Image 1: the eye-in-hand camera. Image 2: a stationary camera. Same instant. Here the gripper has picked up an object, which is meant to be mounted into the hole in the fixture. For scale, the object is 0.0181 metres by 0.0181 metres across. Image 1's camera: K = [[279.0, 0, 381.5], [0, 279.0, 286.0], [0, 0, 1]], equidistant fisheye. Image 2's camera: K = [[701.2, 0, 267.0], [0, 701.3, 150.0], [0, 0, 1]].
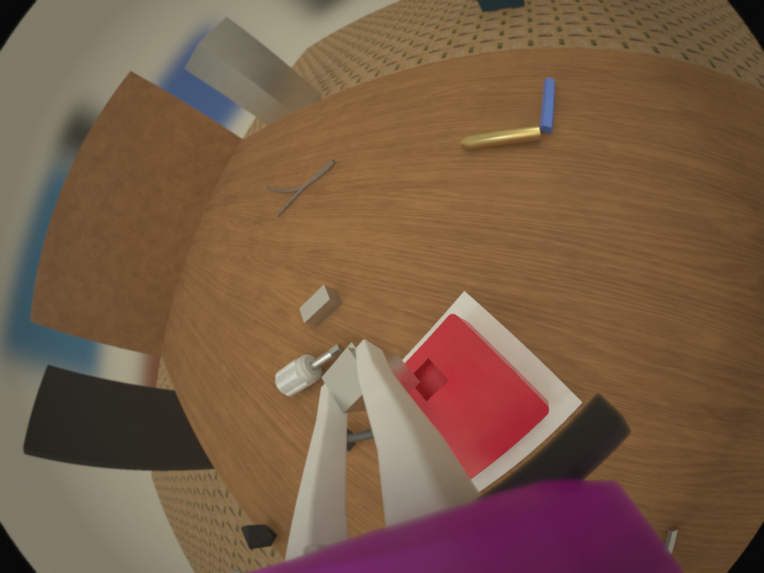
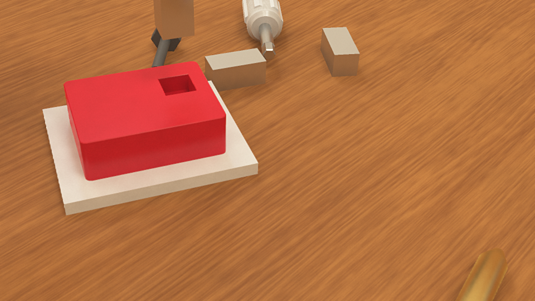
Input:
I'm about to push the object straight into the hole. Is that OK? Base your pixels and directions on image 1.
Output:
Yes. It's lined up and straight, so slide it straight in.
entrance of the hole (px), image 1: (427, 379)
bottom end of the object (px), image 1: (396, 380)
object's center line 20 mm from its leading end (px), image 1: (372, 380)
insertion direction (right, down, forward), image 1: [0.55, 0.27, 0.79]
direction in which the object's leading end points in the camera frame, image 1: [0.55, 0.27, 0.79]
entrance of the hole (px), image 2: (177, 84)
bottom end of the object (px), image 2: (174, 30)
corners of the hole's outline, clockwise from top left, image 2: (158, 78), (188, 73), (196, 90), (165, 95)
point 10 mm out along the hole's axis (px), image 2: (176, 70)
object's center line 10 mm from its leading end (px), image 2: (173, 14)
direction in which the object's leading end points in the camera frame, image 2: [-0.04, 0.78, 0.62]
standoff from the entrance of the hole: 36.8 mm
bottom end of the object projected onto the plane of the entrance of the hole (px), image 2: (177, 84)
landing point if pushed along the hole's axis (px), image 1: (427, 379)
